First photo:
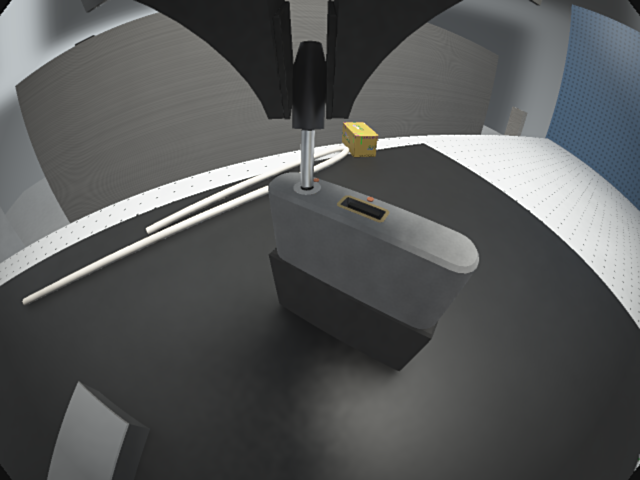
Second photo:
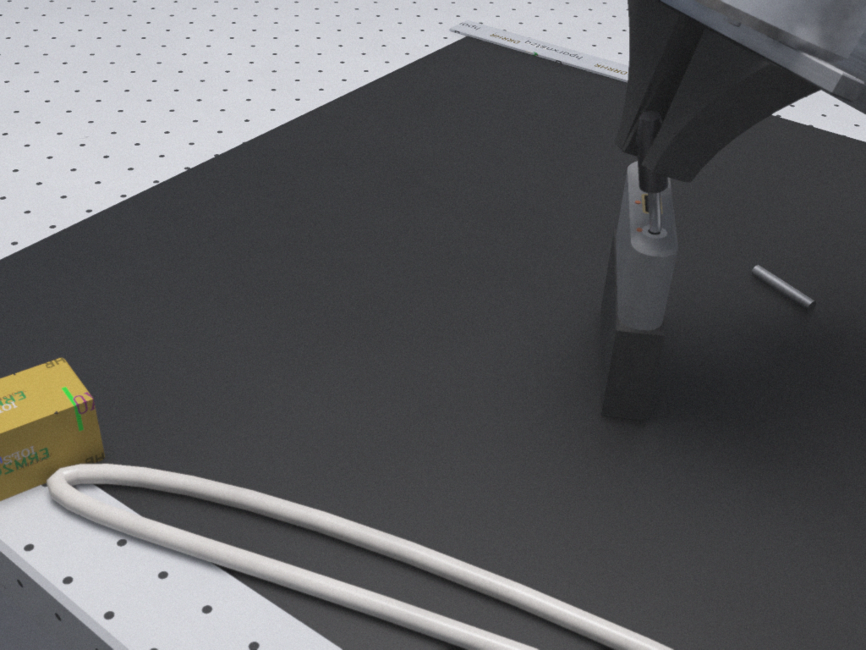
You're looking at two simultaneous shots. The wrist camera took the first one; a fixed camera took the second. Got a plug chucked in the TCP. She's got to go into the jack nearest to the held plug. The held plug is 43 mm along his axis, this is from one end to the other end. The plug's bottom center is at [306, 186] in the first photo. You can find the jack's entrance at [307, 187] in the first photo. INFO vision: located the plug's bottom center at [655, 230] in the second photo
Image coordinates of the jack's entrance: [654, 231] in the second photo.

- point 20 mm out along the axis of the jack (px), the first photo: [305, 125]
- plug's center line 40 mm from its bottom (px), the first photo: [310, 54]
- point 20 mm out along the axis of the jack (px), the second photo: [664, 178]
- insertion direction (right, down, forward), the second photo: [-0.04, 0.81, 0.59]
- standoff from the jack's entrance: 0 mm
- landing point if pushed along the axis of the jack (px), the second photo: [655, 231]
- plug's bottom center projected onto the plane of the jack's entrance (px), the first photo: [306, 188]
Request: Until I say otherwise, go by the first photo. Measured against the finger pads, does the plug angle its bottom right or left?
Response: left
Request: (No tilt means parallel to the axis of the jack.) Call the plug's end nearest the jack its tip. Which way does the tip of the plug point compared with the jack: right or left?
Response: Left
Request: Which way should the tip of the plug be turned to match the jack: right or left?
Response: Right
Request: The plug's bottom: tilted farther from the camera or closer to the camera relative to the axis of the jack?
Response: closer
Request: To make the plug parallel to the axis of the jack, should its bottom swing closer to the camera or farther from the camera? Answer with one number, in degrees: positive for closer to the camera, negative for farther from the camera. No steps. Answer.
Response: -13
